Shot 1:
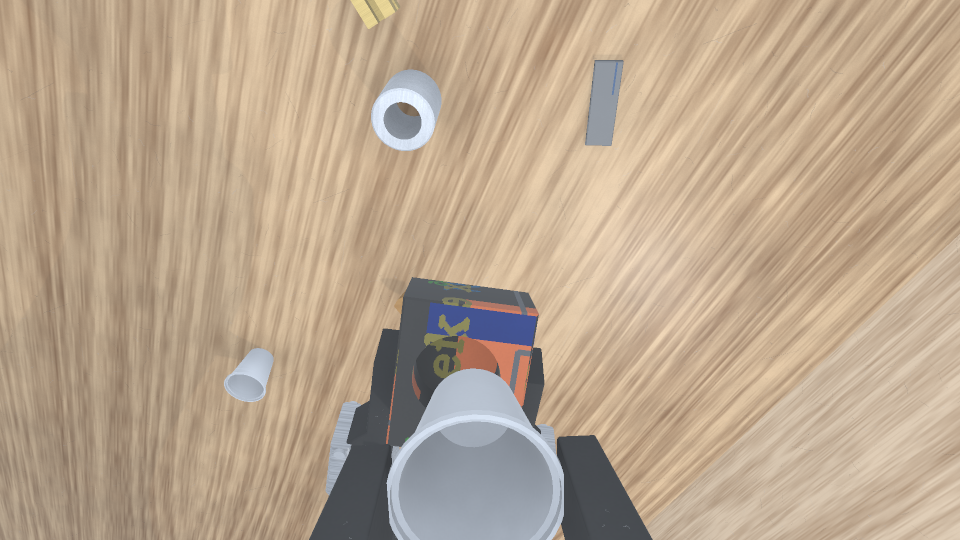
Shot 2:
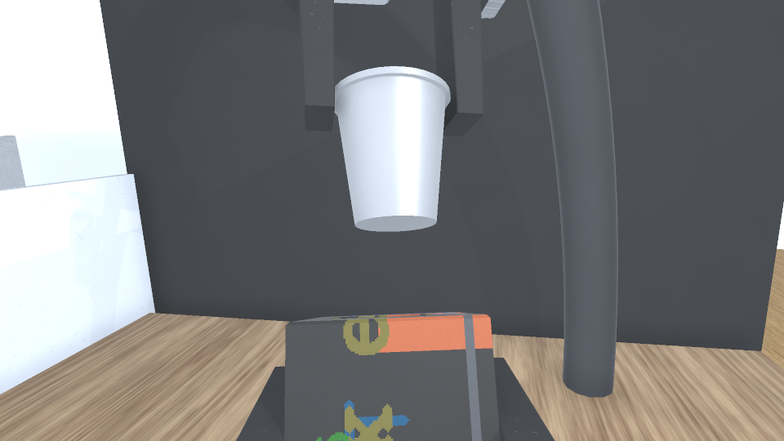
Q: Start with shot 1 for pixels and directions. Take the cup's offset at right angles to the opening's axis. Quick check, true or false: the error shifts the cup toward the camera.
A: True

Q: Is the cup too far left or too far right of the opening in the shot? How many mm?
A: Right, 5 mm

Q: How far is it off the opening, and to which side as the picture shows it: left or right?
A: 5 mm to the right

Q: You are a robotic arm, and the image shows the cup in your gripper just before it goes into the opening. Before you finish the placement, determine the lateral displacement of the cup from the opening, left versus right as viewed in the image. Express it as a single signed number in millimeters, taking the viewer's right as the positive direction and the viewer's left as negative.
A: +5 mm
